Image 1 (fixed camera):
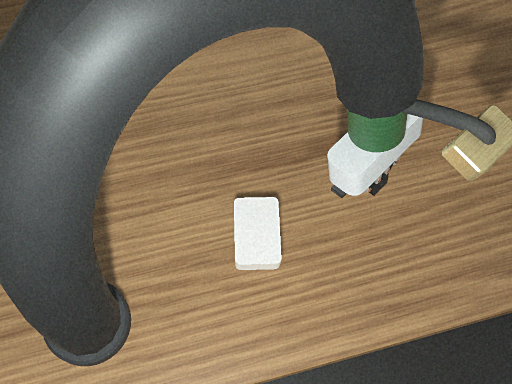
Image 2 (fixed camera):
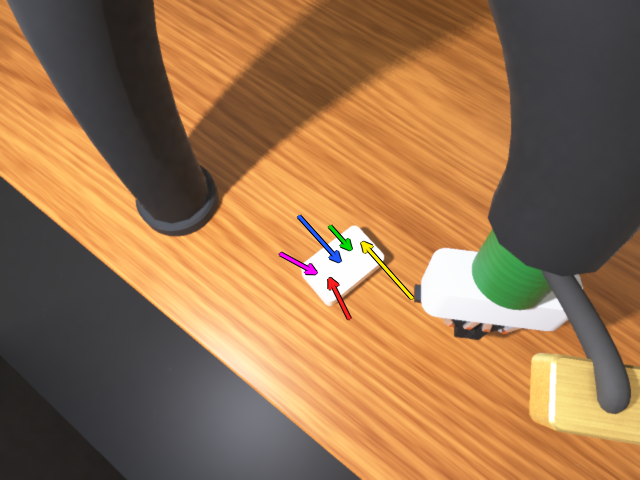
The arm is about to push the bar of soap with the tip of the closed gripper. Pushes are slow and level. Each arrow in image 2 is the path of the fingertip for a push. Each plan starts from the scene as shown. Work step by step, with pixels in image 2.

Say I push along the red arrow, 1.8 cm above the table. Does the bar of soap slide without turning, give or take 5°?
Center of mass: (342, 265)
Path: (349, 318) to (330, 279)
Looking along the push, its line passes 2.0 cm left of the center of mass.
Pushing on the left turns it clockwise.
Answer: No.

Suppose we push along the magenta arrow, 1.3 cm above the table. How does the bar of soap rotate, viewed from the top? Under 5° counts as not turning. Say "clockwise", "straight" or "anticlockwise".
Center of mass: (342, 265)
Path: (281, 254) to (315, 272)
Looking along the push, its line passes 2.2 cm right of the center of mass.
Pushing on the right turns it counterclockwise.
Answer: anticlockwise

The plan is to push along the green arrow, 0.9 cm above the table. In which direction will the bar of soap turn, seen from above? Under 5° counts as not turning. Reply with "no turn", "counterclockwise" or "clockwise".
Center of mass: (342, 265)
Path: (330, 226) to (350, 248)
Looking along the push, its line passes 2.0 cm left of the center of mass.
Pushing on the left turns it clockwise.
Answer: clockwise
